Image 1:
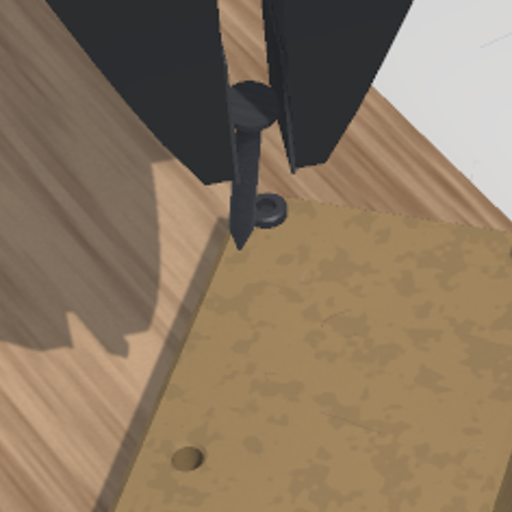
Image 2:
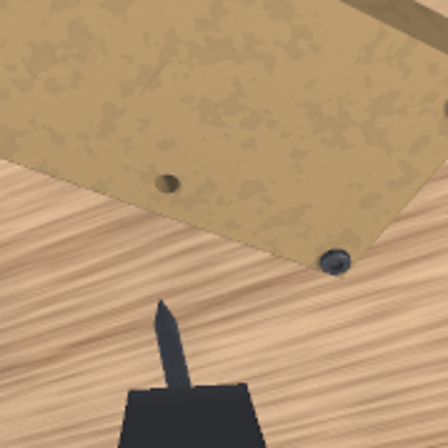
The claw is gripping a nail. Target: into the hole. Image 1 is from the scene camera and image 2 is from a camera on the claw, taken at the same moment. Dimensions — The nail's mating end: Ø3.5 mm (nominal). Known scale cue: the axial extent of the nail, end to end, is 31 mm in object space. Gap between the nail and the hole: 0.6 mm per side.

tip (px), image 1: (239, 249)
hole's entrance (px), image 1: (187, 456)
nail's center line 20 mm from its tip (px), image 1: (246, 158)
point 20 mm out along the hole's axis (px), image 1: (173, 360)
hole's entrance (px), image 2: (166, 186)
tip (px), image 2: (160, 300)
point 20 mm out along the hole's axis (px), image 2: (166, 262)
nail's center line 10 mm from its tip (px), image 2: (170, 345)
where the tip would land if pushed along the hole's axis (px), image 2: (162, 138)
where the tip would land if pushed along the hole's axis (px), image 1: (262, 440)
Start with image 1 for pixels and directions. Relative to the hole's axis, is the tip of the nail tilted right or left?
left
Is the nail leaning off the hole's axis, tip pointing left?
yes
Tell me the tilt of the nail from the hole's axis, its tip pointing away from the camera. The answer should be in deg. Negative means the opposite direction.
9
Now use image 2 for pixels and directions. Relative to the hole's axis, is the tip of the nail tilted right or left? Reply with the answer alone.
left
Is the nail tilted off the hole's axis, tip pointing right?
no
